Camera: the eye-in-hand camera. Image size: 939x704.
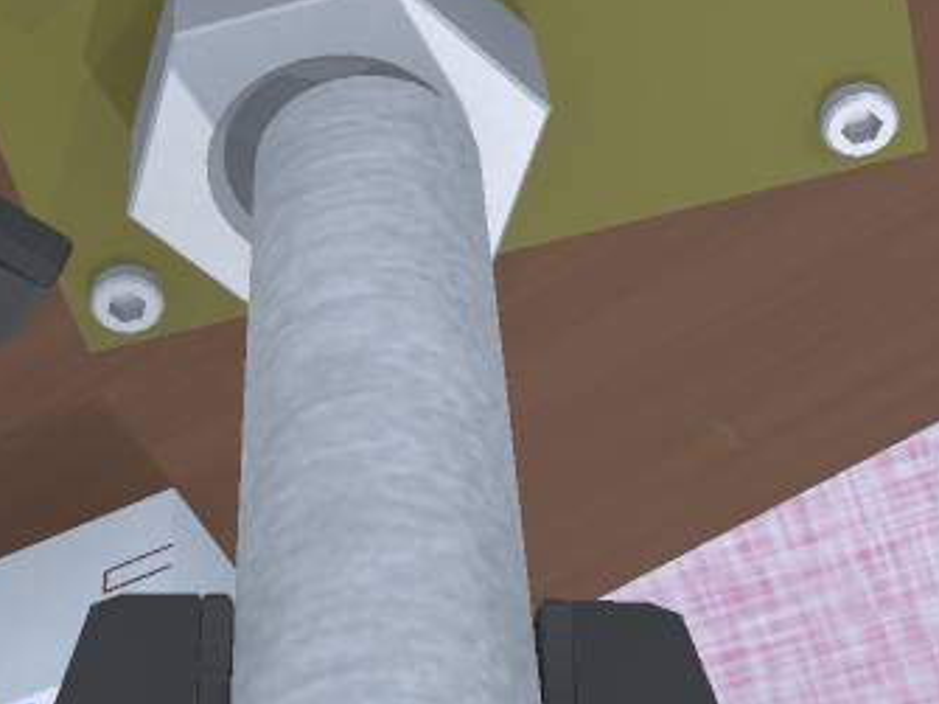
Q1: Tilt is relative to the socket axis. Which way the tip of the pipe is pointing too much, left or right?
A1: It points too much to the right.

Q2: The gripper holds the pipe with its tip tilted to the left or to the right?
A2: The tip is tilted to the right.

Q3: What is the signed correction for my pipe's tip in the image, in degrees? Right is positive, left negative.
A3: -2°

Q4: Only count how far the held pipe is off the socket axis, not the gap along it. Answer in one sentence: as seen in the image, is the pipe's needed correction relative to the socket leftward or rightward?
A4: Its needed correction is leftward.

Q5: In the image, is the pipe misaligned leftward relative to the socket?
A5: No

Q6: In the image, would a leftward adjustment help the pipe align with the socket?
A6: Yes
